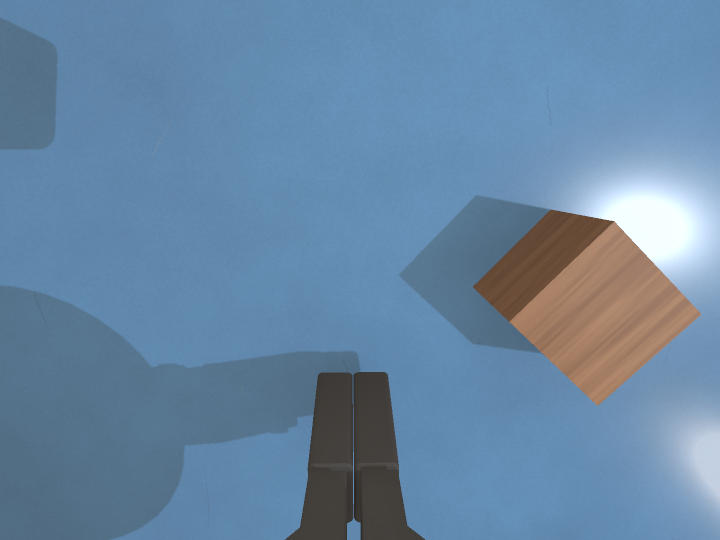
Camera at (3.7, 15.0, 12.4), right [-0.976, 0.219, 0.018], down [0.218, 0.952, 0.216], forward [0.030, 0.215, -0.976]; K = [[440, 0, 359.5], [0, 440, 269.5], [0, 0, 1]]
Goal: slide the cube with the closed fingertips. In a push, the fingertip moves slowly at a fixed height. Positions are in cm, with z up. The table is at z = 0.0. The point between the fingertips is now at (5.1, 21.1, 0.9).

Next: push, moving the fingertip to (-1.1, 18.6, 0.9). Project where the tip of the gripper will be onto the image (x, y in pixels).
(557, 265)

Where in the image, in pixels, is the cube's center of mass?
(572, 298)

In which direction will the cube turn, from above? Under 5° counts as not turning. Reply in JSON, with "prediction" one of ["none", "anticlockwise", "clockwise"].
{"prediction": "clockwise"}
